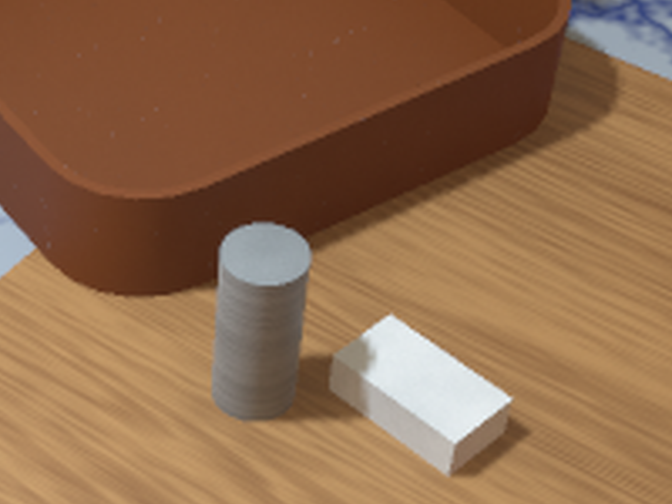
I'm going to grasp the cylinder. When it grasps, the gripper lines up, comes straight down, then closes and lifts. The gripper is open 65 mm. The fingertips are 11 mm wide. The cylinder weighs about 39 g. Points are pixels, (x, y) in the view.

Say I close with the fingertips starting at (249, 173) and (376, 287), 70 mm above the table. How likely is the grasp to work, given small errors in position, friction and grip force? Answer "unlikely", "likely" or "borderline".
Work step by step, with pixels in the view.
Way in: clear.
Between the pads: nothing. They close 5 mm short of it.
Answer: unlikely
